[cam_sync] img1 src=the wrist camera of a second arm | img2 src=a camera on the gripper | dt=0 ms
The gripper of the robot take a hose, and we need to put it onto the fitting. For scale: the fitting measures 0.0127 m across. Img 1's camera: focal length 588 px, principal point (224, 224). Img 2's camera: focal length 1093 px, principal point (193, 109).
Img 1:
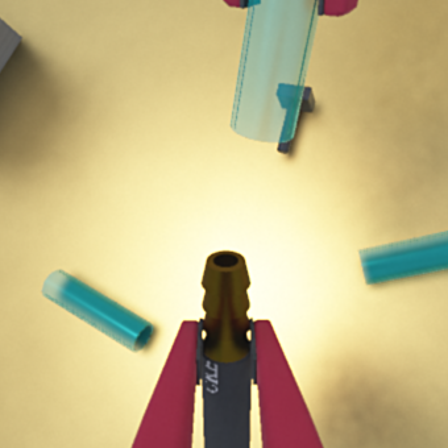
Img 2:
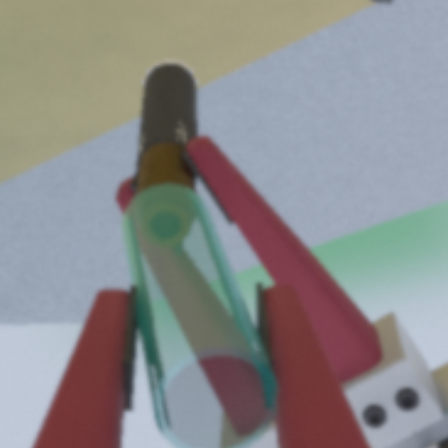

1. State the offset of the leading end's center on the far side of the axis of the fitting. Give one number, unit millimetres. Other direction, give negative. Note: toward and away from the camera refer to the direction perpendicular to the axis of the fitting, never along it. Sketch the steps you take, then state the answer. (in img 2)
Img 2: leading end at (166, 226), fitting at (165, 225)
Img 1: leading end at (261, 131), fitting at (225, 260)
Let g be the gap along the axis, d the offset away from img 2's camera, and s the offset to the right in img 2
s ≈ 0.2 mm
In img 2 it looks 0.1 mm out along the axis: 0.46 g + 0.89 d = 0.1
In img 1 it looks 30.6 mm out along the axis: 0.84 g - 0.44 d - 0.31 s = 30.6
Solving: g = 28.8 mm, d = -14.8 mm
=> -14.8
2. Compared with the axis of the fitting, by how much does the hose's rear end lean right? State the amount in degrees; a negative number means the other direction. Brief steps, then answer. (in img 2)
Leading end at (166, 226)
50 mm back along its center line: (210, 382)
If it were straight, that would be at (161, 411)
The difference has a component of 48.5 px right
At about 8.02 px/mm, that's 48.5 / 8.02 = 6.0 mm
Its rear end leans asin(6.0 / 50) = 7° that way, so its leading end points left
=> +7
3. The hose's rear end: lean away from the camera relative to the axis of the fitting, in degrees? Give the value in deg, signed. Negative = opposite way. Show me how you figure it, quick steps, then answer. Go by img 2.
Leading end at (166, 226)
50 mm back along its center line: (210, 382)
If it were straight, that would be at (161, 411)
The difference has a component of 28.1 px closer to the camera
At about 6.64 px/mm, that's 28.1 / 6.64 = 4.2 mm
Its rear end leans asin(4.2 / 50) = 5° that way, so its leading end points farther from the camera
=> -5
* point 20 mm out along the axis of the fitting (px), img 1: (225, 185)
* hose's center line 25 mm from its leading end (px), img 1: (281, 22)
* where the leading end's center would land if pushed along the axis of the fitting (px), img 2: (168, 156)
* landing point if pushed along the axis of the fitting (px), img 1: (259, 235)
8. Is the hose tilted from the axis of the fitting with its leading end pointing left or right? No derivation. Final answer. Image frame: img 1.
left
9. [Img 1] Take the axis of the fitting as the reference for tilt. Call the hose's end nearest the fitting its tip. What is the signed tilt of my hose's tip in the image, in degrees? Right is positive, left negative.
-8°
